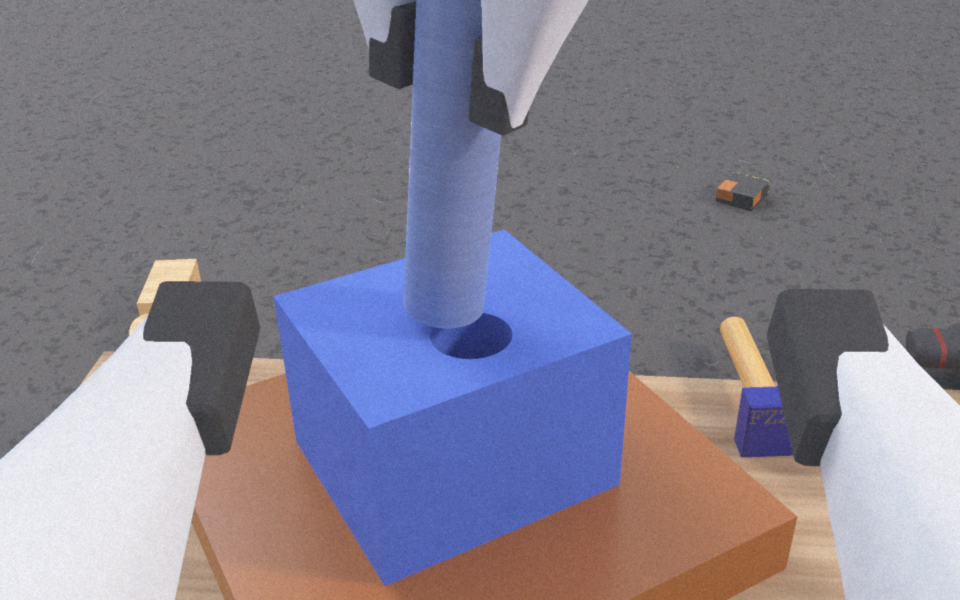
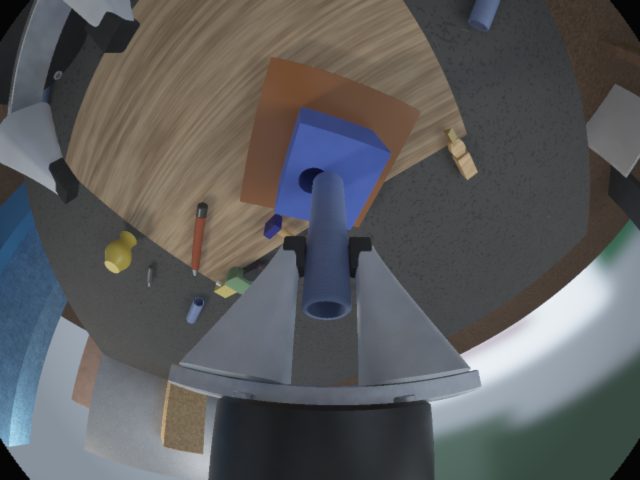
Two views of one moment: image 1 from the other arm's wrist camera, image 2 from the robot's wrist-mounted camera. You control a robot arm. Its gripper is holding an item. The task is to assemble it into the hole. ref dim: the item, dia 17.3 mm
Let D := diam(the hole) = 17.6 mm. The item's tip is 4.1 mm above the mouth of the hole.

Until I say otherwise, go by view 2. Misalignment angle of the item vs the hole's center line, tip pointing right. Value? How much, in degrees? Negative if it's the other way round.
5.6

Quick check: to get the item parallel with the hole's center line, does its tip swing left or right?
Left
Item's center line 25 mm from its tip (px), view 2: (327, 212)
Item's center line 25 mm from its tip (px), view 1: (451, 202)
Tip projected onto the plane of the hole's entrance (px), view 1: (444, 320)
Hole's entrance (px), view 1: (471, 334)
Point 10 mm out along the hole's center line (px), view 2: (314, 190)
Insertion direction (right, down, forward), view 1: [0.02, 0.84, 0.54]
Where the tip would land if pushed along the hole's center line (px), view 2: (327, 181)
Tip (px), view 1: (443, 304)
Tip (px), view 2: (328, 184)
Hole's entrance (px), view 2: (313, 181)

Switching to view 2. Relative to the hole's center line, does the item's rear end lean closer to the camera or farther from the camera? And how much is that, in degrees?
1.8 deg farther

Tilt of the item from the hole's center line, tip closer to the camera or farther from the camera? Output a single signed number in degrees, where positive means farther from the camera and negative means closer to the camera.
-1.8

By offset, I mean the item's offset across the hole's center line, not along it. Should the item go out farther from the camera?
No

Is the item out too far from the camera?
Yes
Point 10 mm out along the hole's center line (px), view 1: (470, 295)

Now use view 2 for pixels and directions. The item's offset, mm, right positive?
8.1 mm

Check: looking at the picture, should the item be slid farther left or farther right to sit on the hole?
Farther left

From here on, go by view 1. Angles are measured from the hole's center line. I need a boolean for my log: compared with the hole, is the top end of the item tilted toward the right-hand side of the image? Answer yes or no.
yes

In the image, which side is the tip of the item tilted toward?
Left
